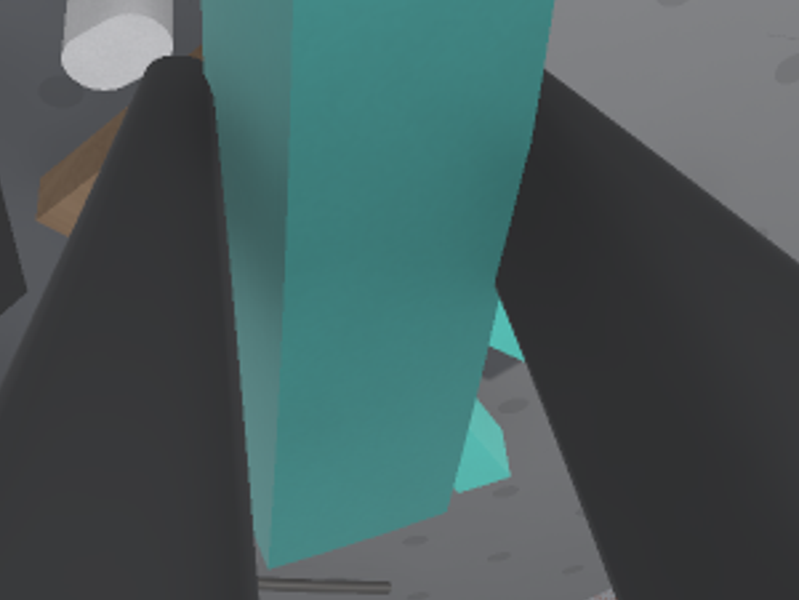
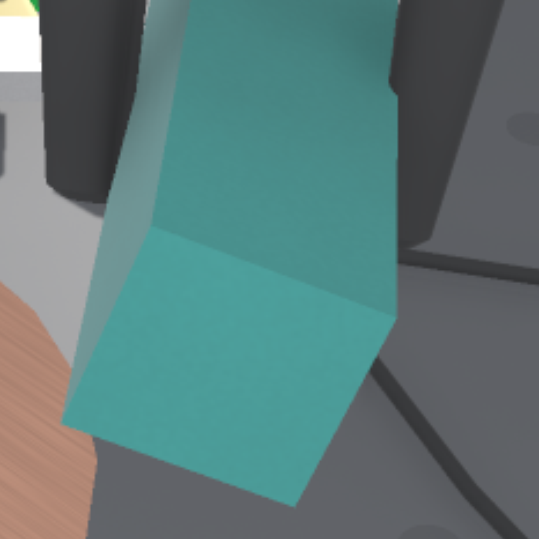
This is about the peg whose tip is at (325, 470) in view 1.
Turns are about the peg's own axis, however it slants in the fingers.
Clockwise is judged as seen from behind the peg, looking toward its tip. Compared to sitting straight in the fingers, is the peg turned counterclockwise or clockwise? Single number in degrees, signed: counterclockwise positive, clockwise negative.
16
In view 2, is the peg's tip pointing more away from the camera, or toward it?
toward
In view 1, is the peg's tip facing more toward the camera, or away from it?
away
